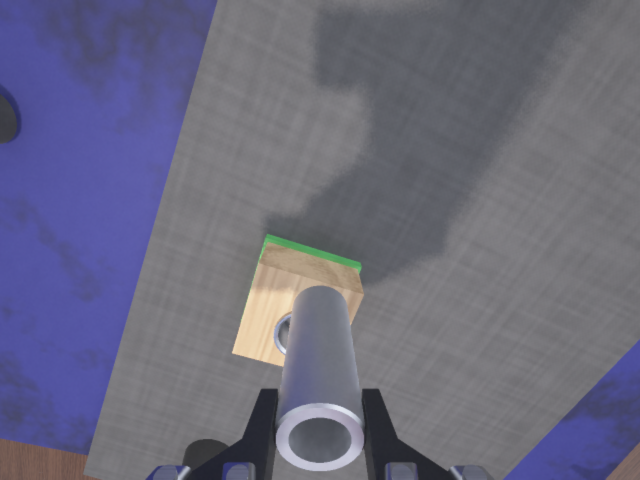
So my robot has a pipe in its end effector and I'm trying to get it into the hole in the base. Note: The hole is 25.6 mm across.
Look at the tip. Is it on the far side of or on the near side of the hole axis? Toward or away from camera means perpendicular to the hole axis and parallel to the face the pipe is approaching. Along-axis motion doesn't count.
Near side
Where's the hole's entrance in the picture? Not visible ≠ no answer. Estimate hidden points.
(302, 337)
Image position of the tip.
(319, 309)
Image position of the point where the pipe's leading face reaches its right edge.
(347, 311)
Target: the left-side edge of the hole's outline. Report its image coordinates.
(277, 336)
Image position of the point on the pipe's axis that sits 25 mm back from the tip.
(319, 348)
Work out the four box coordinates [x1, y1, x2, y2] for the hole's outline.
[278, 316, 326, 357]
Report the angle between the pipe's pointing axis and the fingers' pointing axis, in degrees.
0.0
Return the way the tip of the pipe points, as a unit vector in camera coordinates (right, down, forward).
[0.00, -0.35, 0.94]
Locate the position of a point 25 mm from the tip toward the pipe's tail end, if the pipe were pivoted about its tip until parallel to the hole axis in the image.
(319, 348)
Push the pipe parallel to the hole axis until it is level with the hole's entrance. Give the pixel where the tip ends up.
(319, 289)
